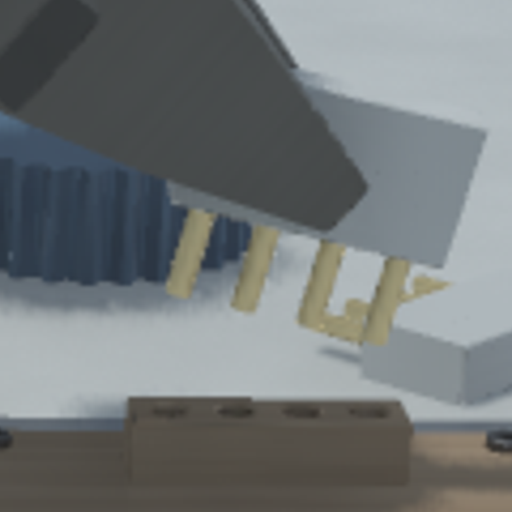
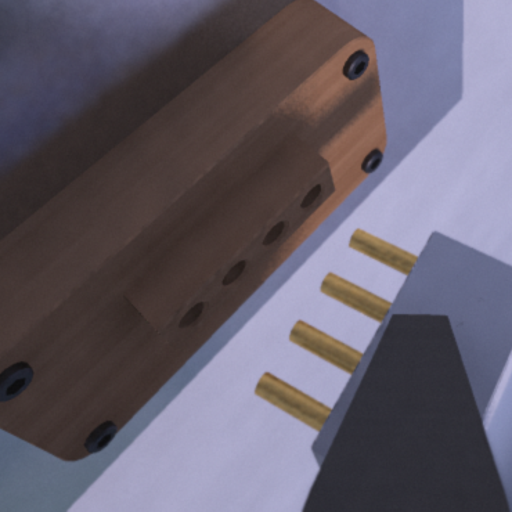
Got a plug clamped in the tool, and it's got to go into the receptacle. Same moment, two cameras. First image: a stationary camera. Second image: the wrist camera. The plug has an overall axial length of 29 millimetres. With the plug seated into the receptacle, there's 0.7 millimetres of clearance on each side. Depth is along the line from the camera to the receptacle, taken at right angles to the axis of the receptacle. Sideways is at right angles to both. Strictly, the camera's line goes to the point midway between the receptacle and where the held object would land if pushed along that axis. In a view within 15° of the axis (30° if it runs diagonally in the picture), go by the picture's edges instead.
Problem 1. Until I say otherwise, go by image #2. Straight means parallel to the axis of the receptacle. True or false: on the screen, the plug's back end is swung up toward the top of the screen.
True

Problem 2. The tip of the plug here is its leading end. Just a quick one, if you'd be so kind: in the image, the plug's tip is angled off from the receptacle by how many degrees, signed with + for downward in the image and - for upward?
+13°

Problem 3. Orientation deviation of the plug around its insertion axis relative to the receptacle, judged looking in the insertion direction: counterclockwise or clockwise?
clockwise

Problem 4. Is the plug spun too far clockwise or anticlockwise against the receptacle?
clockwise
